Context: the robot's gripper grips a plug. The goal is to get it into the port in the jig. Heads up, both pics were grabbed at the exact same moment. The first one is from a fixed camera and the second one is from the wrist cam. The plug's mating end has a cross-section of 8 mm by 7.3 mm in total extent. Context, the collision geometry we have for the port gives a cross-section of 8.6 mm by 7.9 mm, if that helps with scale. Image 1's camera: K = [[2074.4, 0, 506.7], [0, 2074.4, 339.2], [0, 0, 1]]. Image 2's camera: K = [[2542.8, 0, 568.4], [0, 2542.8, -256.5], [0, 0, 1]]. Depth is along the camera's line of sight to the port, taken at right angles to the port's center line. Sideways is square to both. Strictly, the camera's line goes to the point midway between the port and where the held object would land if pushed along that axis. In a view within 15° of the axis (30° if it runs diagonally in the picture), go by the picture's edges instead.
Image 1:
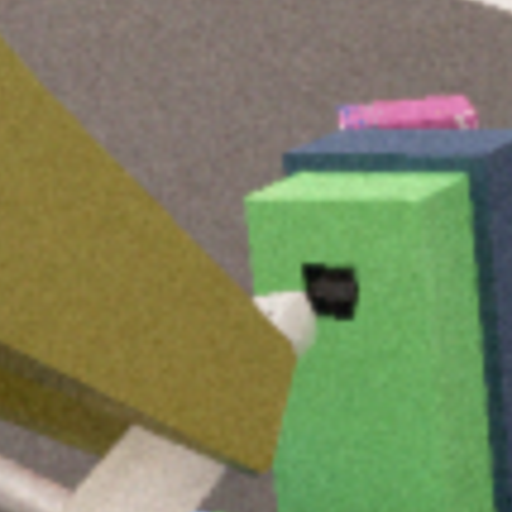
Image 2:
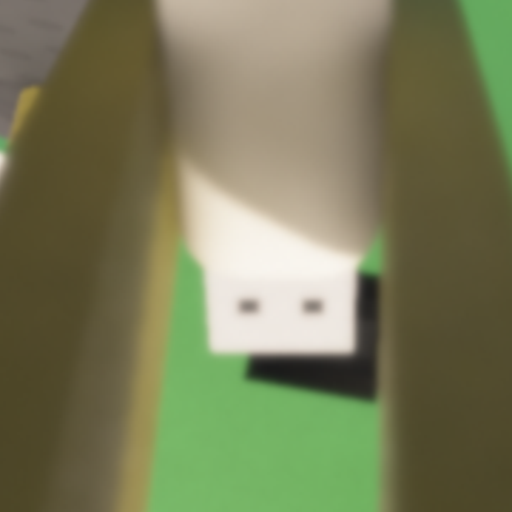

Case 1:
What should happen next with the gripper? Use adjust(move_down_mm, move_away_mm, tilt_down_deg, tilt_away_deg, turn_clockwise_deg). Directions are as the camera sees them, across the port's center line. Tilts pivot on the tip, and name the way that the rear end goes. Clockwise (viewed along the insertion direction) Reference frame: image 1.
adjust(-0.1, 0.2, -15, -14, 12)
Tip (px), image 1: (291, 315)
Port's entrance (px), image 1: (331, 292)
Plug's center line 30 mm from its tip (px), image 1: (175, 453)
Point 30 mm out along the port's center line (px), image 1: (224, 351)
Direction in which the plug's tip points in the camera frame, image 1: [0.40, -0.58, 0.71]
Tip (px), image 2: (284, 295)
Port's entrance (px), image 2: (322, 328)
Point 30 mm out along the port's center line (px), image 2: (228, 241)
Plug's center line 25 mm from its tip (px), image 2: (278, 62)
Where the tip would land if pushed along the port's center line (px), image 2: (319, 327)
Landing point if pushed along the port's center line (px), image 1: (332, 292)
